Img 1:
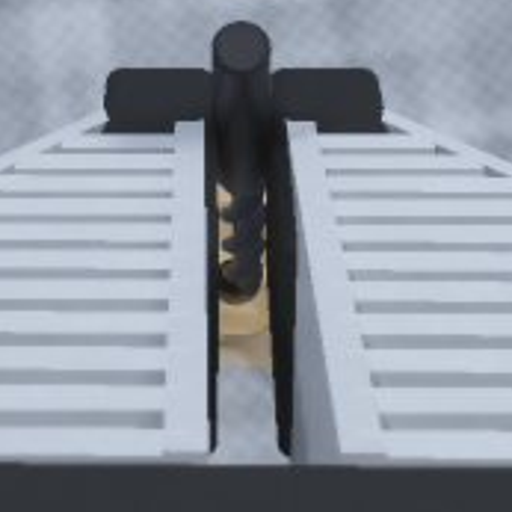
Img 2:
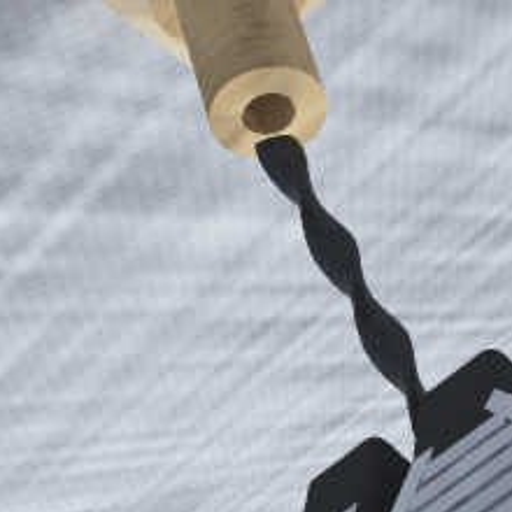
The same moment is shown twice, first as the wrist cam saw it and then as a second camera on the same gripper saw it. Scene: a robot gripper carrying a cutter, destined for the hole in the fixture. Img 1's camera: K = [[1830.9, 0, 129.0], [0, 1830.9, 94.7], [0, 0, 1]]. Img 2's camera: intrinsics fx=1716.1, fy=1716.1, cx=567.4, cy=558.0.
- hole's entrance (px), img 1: [236, 281]
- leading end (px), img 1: [242, 279]
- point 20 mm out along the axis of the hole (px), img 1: [241, 299]
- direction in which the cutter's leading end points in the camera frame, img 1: [0.06, 0.34, 0.94]
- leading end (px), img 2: [274, 142]
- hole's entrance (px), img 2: [269, 114]
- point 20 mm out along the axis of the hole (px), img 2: [328, 304]
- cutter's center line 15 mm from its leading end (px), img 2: [361, 297]
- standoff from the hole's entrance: 2.4 mm
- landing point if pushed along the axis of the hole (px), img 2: [267, 120]
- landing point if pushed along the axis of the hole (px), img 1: [242, 277]
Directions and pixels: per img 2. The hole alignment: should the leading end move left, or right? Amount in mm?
right, 0.3 mm
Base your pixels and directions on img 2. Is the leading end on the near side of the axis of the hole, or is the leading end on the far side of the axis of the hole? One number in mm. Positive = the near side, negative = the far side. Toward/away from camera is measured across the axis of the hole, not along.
-0.6
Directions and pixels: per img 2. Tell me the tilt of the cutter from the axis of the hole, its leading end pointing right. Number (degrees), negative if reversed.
-11
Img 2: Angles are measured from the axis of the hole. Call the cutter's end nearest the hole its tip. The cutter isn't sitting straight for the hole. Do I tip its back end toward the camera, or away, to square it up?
Toward
